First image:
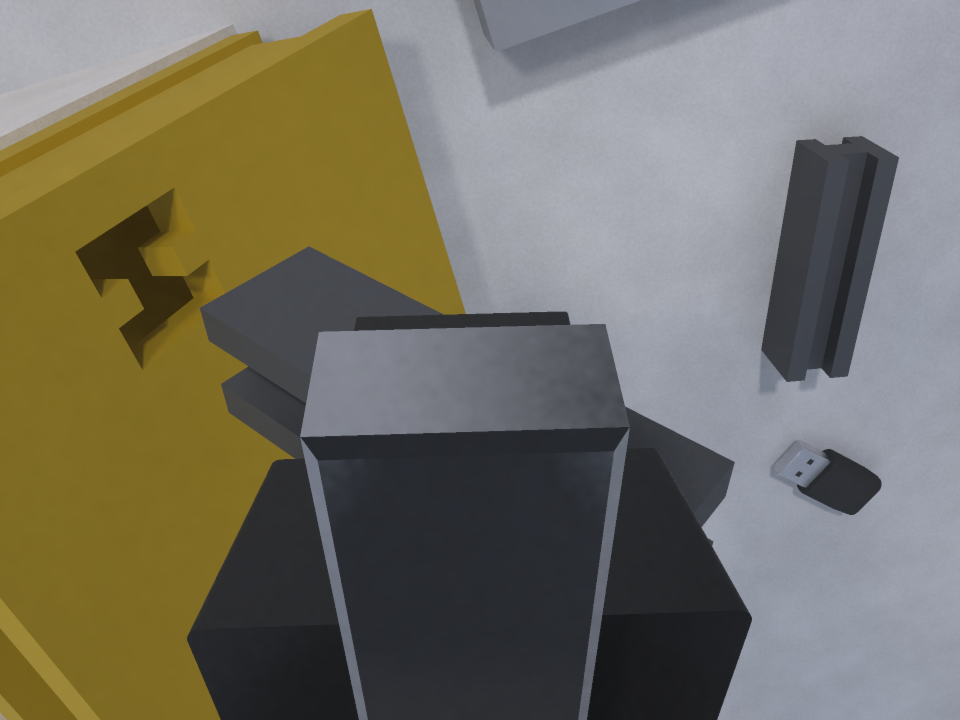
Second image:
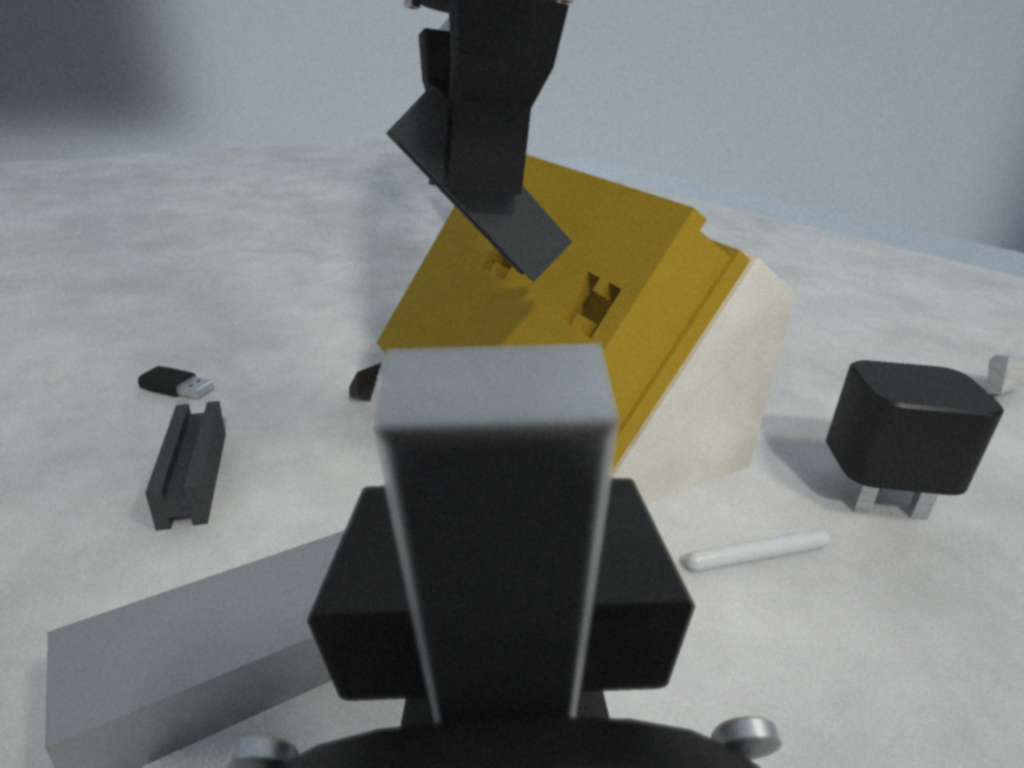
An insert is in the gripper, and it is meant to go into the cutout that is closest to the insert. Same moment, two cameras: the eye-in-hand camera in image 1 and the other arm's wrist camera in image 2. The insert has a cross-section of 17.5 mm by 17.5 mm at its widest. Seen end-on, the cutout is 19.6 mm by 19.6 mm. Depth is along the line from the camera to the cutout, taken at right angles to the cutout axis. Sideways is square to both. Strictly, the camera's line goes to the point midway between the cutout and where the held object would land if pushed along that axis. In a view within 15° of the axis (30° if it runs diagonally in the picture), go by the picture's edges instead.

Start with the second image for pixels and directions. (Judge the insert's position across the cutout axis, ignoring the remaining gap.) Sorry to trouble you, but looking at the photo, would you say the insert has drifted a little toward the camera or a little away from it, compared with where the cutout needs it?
away
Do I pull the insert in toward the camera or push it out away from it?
Pull it in toward the camera, 5.1 mm.
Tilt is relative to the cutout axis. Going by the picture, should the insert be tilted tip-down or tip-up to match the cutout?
tip-up
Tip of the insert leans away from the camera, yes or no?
No
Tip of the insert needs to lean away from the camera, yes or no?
Yes
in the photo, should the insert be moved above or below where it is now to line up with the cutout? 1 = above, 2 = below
2
